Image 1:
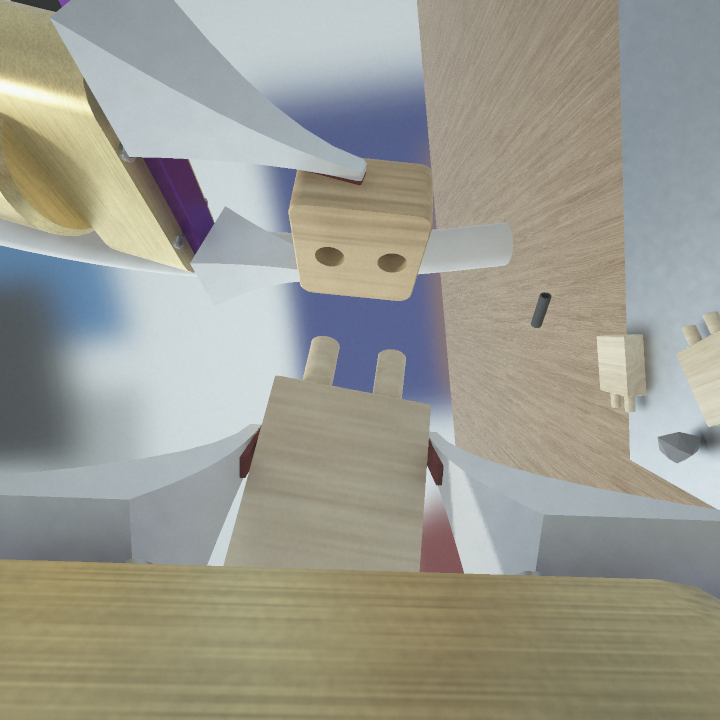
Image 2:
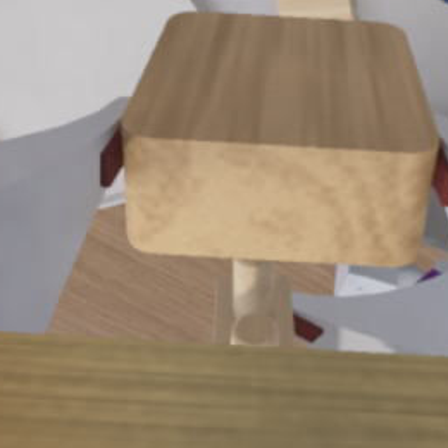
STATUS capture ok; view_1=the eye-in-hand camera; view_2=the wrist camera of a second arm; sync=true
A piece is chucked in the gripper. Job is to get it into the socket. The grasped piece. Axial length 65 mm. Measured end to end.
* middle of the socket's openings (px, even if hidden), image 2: (280, 167)
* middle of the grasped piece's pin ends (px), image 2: (254, 286)
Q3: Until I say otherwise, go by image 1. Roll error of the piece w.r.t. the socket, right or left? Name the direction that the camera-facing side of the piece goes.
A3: right
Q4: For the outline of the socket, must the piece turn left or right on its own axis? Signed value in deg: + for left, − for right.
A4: 5
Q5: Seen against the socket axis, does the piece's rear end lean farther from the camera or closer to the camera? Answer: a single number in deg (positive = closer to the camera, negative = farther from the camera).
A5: 2
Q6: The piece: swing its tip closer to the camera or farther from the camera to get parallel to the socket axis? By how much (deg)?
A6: closer, 2 degrees
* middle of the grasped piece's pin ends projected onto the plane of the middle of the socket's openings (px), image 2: (259, 158)
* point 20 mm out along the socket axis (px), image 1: (354, 320)
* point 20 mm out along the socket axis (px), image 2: (274, 266)
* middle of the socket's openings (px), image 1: (361, 260)
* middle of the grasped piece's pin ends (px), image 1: (359, 348)
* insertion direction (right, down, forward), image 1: [0.08, -0.91, 0.40]
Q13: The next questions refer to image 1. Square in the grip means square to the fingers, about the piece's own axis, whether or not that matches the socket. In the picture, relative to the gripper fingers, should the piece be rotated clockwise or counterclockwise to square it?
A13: It should be rotated counterclockwise.
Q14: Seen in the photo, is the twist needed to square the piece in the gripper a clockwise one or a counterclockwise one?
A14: It's a counterclockwise twist.
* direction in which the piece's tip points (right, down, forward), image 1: [0.15, -0.89, 0.44]
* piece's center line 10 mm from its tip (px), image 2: (254, 331)
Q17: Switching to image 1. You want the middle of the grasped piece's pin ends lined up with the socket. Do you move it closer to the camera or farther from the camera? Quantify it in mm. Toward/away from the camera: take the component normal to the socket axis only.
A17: closer, 3 mm
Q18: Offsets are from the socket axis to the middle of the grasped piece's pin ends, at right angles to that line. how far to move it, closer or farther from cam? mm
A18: closer, 3 mm
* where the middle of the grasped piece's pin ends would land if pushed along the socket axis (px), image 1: (366, 267)
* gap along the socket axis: 27 mm
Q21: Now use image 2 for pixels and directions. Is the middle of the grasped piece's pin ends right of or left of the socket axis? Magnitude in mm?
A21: left, 3 mm
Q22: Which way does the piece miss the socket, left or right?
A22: left
